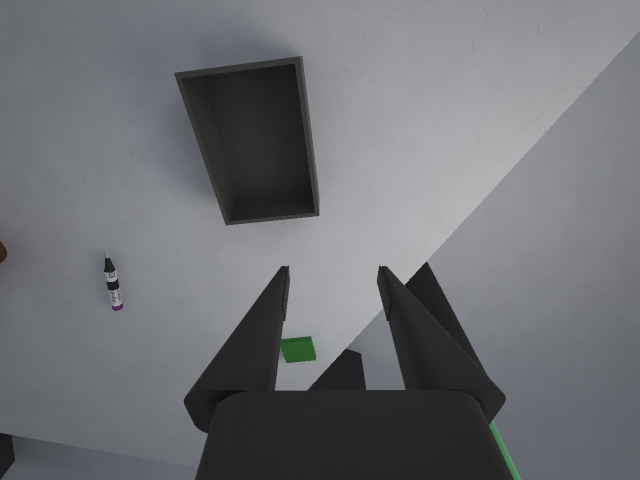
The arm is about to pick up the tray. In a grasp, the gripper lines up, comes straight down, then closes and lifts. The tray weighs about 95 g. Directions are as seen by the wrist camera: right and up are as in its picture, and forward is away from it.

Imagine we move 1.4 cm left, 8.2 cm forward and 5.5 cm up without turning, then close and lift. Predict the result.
The fingers miss it, and close on air.
